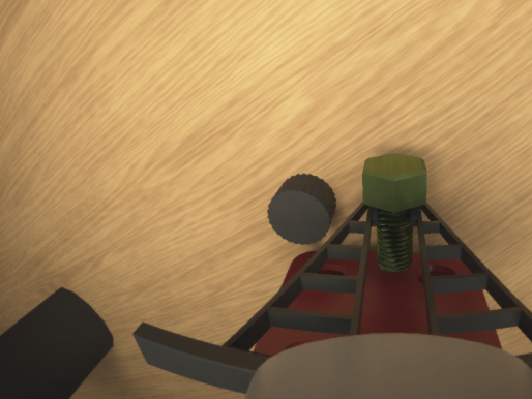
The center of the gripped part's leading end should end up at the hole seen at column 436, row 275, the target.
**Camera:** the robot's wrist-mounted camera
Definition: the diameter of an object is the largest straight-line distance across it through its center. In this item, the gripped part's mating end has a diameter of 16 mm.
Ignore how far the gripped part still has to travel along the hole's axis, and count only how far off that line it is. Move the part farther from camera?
No
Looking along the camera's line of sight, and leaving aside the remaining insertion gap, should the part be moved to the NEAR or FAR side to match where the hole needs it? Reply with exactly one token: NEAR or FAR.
NEAR
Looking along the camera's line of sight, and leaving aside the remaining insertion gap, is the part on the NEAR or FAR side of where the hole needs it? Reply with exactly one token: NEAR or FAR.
FAR
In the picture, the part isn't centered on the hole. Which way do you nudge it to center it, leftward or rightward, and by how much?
Rightward, 18.7 mm
